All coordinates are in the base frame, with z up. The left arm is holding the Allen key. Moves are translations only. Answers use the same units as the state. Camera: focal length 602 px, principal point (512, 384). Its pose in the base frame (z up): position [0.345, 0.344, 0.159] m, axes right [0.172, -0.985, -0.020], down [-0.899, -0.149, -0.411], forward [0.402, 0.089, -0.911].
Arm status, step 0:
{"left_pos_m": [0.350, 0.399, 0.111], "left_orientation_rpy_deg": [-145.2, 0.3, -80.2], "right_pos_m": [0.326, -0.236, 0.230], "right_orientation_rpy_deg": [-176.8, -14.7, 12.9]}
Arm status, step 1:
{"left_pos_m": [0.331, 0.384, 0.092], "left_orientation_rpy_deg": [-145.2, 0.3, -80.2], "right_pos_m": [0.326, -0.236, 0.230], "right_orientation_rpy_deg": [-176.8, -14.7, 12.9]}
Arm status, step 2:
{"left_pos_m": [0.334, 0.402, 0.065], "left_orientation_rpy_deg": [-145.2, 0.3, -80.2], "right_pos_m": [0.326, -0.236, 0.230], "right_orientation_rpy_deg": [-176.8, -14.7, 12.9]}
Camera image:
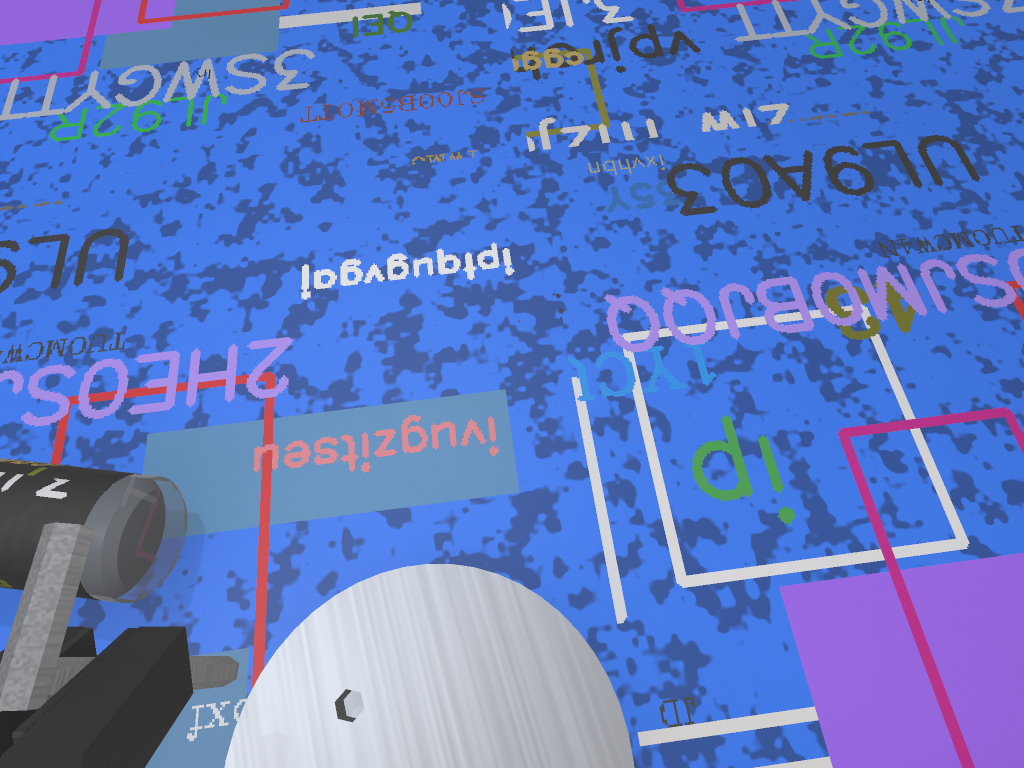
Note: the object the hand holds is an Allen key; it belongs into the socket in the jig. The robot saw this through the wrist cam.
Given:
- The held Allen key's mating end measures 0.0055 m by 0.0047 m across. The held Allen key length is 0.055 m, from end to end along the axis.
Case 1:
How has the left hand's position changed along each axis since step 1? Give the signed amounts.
[0.003, 0.018, -0.027]

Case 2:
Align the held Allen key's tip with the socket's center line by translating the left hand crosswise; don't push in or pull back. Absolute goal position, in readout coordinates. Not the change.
[0.332, 0.378, 0.065]
